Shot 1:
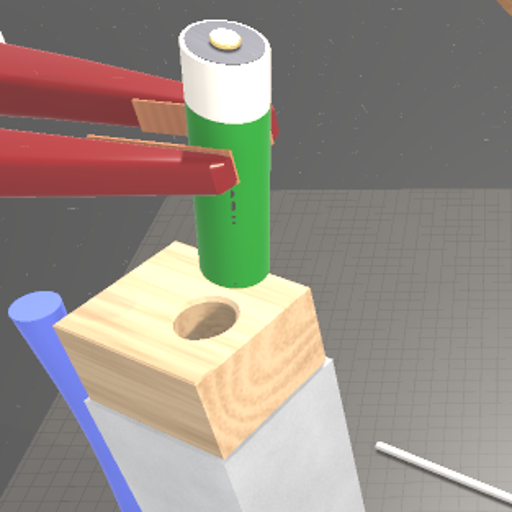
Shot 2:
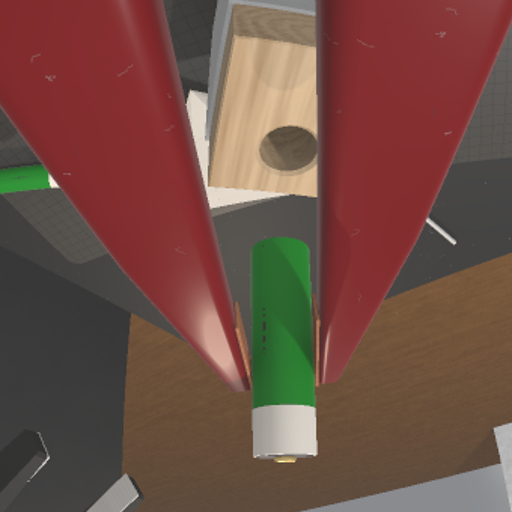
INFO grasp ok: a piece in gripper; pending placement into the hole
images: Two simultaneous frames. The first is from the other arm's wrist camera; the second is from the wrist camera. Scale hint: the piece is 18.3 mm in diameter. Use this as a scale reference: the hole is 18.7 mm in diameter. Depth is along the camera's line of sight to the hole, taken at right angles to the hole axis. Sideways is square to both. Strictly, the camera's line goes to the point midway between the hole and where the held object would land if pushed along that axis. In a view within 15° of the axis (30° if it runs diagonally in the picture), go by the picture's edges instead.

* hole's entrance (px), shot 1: (203,317)
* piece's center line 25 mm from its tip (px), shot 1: (231,192)
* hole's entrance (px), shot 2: (289,151)

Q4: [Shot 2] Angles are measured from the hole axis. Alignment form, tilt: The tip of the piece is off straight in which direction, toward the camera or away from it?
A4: The tip is off straight by 14.5° toward the camera.
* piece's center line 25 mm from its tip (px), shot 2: (281,323)
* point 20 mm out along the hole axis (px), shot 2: (295,189)

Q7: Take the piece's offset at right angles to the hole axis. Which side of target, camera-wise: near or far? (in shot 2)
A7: Far.

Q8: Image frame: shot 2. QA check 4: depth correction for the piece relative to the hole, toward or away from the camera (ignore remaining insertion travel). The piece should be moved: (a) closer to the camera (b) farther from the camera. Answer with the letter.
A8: a
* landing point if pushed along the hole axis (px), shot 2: (274,197)
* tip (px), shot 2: (280,250)
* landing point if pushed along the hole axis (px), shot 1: (256,338)
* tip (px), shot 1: (235,265)
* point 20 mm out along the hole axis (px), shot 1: (184,262)

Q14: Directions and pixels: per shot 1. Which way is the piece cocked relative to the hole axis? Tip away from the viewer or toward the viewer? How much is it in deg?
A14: 12.0° away

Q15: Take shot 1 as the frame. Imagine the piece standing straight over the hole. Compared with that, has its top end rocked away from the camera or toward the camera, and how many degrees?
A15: Toward the camera, 12.0 degrees.
